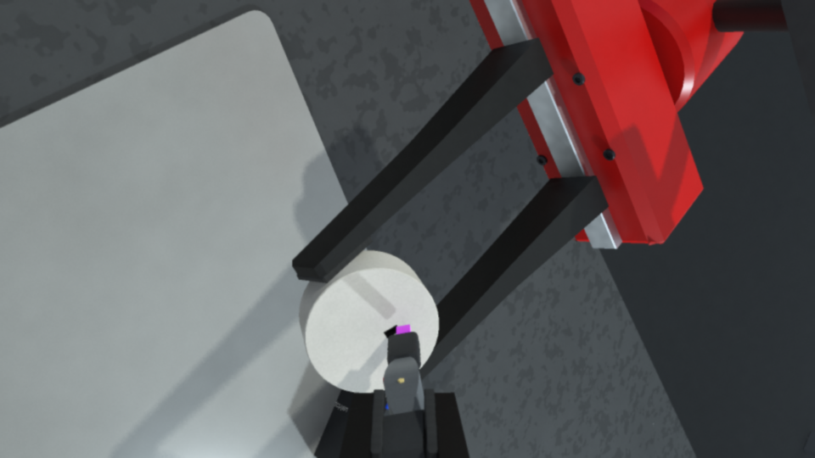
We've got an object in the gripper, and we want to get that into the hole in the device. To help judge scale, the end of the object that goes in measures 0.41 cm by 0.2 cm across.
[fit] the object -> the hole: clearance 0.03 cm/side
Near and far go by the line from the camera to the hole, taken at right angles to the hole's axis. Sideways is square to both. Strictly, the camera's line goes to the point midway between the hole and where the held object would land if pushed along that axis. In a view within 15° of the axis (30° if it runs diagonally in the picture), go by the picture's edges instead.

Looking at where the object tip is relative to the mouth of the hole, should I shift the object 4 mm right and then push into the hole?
No. That move goes the wrong way. Tilt the object's back end 10° right and 11° farther from the camera, pivoting on its tip. Roll it 18° counterclockwise, as seen from its back end. Move the object 4 mm left. Then slide it straight in.
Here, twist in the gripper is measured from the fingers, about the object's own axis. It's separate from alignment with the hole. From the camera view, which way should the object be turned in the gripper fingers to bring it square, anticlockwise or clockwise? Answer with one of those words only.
clockwise
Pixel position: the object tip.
(403, 328)
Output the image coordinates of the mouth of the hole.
(391, 331)
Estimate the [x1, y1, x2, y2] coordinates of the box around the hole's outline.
[383, 324, 400, 338]
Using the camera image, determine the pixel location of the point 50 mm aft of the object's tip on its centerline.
(404, 402)
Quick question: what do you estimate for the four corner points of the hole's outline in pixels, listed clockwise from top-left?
(383, 332), (396, 324), (400, 330), (387, 338)
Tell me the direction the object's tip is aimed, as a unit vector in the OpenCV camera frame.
[-0.01, -0.21, 0.98]
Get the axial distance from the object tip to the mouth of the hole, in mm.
2 mm
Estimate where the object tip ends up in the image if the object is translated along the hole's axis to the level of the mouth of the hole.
(402, 325)
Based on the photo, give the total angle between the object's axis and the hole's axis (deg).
15°
